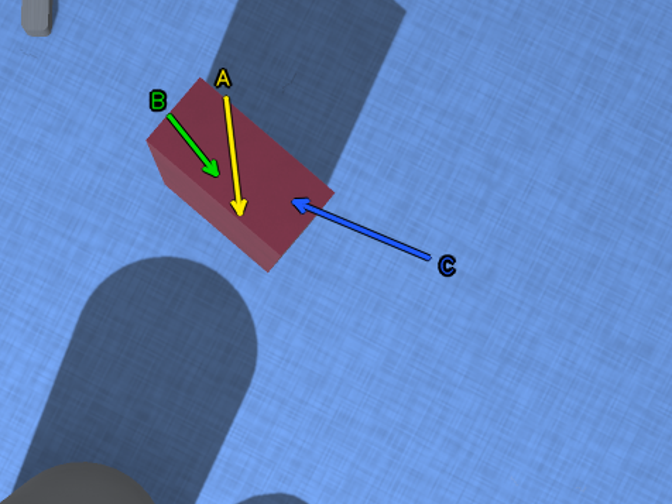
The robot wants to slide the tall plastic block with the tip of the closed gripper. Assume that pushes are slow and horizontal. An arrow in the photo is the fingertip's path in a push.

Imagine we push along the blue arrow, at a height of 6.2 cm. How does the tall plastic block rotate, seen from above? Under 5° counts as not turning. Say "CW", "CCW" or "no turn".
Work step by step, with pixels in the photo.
The push goes from [428, 257] to [294, 201].
In the photo, it goes mostly left.
The center of mass is at [238, 188]. Projected to the push's height, it's at [239, 179].
The push's line passes through the center of mass.
Pushing left, through the center of mass, slides it with almost no turn.
Answer: no turn
